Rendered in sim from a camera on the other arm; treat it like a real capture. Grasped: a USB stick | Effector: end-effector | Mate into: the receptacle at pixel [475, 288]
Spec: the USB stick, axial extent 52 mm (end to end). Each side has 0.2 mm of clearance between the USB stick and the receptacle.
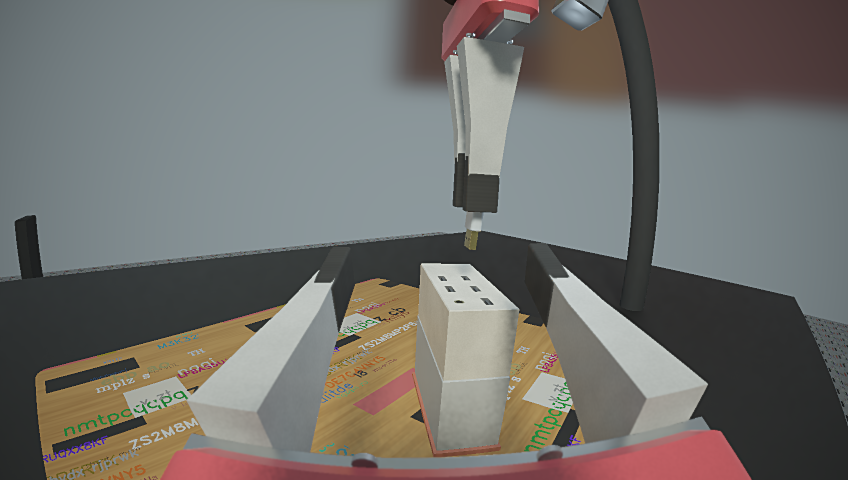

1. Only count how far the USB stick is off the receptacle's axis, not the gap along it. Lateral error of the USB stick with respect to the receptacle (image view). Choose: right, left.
Left
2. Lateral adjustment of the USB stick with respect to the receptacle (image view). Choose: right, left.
Right
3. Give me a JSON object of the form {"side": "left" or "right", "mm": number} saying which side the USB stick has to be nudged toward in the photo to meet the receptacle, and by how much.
{"side": "right", "mm": 5.7}
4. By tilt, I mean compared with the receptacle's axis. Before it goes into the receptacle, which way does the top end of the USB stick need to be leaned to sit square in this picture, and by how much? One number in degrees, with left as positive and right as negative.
4.0°
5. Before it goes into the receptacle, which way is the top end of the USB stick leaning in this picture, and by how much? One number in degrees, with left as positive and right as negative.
-4.0°
